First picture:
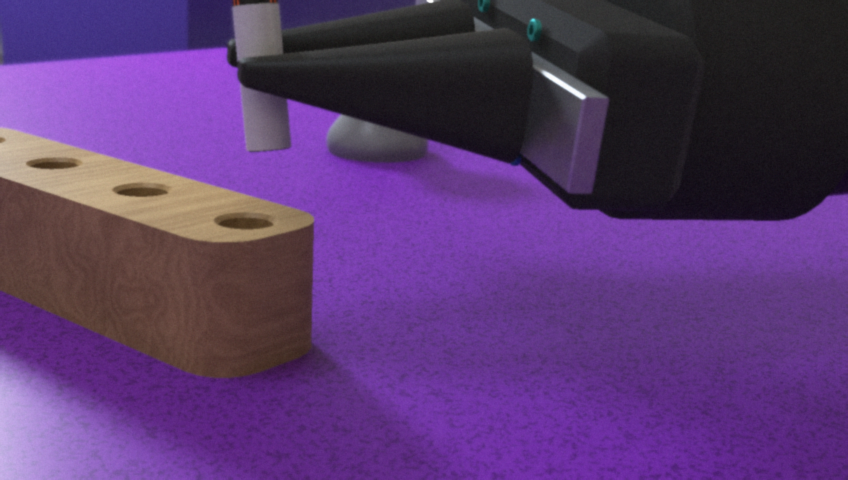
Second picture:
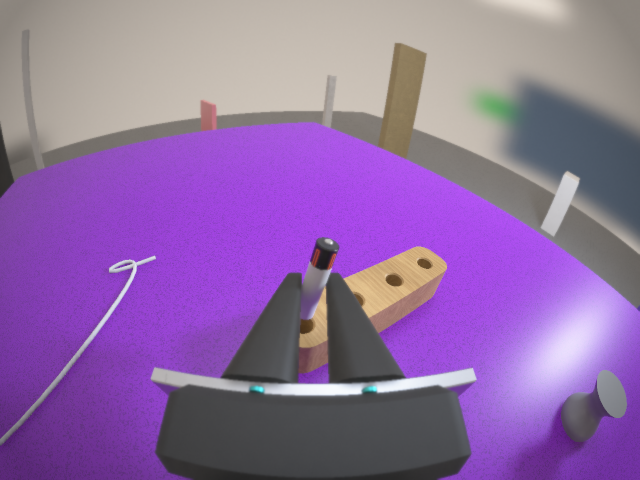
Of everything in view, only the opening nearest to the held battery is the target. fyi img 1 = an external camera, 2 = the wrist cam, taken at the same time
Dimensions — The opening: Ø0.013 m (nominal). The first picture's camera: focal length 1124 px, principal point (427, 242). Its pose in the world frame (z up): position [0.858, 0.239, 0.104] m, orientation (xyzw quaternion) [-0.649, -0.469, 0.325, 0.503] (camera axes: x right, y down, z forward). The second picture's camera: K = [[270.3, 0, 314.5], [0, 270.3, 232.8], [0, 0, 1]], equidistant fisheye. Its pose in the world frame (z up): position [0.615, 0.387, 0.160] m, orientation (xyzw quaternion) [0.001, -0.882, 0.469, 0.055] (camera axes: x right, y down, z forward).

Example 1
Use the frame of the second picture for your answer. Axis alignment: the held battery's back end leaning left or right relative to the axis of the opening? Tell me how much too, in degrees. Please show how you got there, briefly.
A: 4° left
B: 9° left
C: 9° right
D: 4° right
Leading end at (303, 312)
30 mm back along its center line: (319, 268)
If it were straight, that would be at (308, 270)
The difference has a component of 10.7 px right
At about 2.22 px/mm, that's 10.7 / 2.22 = 4.8 mm
Its back end leans asin(4.8 / 30) = 9° that way, so its leading end points left
Answer: C
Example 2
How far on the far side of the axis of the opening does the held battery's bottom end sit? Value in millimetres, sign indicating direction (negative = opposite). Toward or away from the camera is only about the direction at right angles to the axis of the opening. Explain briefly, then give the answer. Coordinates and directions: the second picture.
The second picture: leading end at (303, 312), opening at (302, 323)
The first picture: leading end at (269, 149), opening at (246, 220)
Let g be the gap along the axis, d the offset away from the second picture's camera, and s the offset to the right in the second picture
s ≈ 0.0 mm
In the second picture it looks 6.0 mm out along the axis: 0.6 g + 0.8 d = 6.0
In the first picture it looks 16.5 mm out along the axis: 0.96 g - 0.03 d + 0.27 s = 16.5
Solving: g = 17.0 mm, d = -5.3 mm
Answer: -5.3
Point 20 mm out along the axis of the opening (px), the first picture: (246, 137)
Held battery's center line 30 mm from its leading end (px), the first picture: (256, 19)
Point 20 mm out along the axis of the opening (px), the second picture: (305, 301)
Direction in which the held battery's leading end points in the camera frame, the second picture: [-0.26, 0.84, 0.47]
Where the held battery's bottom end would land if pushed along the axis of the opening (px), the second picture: (301, 331)
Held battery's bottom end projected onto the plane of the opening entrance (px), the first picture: (268, 220)
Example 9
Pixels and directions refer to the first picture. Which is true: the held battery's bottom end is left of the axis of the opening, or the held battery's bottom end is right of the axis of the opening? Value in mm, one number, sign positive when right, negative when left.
5.3
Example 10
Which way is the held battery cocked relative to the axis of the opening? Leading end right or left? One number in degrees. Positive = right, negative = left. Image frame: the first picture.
6
